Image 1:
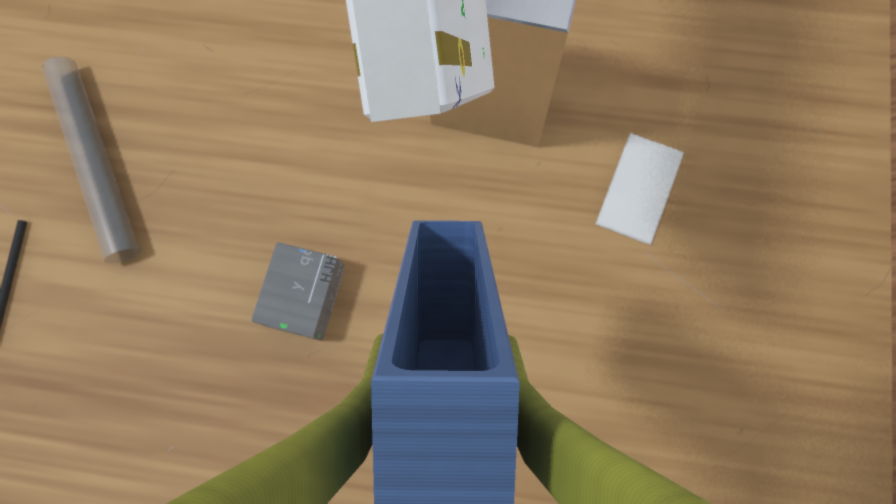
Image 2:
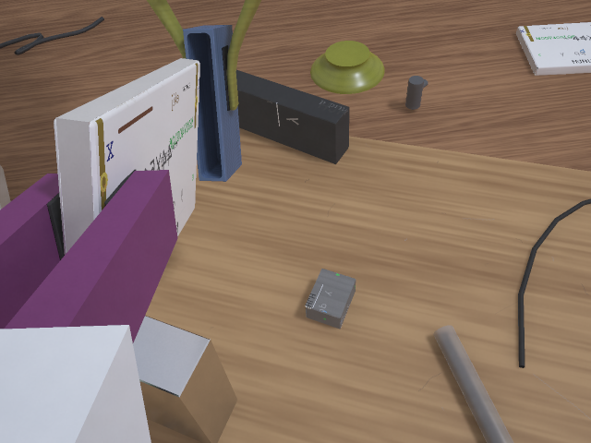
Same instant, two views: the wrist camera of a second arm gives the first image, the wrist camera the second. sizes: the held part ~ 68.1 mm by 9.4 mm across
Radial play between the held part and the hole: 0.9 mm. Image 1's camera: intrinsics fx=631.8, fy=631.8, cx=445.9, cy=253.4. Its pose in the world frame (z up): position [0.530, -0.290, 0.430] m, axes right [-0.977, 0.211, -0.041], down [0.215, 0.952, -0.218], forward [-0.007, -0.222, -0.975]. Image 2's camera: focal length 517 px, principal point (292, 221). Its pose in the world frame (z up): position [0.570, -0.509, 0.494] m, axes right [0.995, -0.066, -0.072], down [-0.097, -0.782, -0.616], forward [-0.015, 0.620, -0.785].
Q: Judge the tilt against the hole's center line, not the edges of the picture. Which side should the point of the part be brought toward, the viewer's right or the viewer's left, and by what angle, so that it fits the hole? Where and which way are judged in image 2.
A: The viewer's right, 8°
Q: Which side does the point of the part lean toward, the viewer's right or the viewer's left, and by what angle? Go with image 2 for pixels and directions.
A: The viewer's left, 8°
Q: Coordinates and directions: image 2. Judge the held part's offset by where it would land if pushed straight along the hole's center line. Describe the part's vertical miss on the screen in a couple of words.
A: Too far down
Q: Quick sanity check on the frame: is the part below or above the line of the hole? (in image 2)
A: Below
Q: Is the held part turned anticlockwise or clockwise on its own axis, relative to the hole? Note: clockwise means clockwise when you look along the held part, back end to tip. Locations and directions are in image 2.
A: clockwise
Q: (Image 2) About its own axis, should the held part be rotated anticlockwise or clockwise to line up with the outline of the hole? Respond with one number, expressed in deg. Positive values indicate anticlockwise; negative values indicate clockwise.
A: 8
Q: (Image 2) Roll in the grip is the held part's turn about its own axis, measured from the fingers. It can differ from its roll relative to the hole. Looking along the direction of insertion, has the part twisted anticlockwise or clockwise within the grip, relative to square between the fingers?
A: clockwise
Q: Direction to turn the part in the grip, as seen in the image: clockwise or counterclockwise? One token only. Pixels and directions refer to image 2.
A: counterclockwise
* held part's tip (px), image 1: (450, 102)
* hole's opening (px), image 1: (446, 270)
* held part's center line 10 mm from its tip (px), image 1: (441, 34)
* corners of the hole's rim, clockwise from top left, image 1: (419, 221), (474, 222), (501, 371), (389, 370)
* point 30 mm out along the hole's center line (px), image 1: (448, 68)
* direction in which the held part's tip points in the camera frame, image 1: [0.13, 0.96, 0.26]
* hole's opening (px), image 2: (205, 109)
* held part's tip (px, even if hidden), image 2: (187, 138)
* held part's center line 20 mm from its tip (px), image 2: (175, 151)
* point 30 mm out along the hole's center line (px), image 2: (181, 124)
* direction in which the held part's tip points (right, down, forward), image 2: [0.06, -0.41, 0.91]
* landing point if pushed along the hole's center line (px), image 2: (206, 124)
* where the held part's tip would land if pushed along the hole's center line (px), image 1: (448, 257)
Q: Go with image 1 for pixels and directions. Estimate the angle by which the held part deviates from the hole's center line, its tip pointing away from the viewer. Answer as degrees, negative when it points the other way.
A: 0
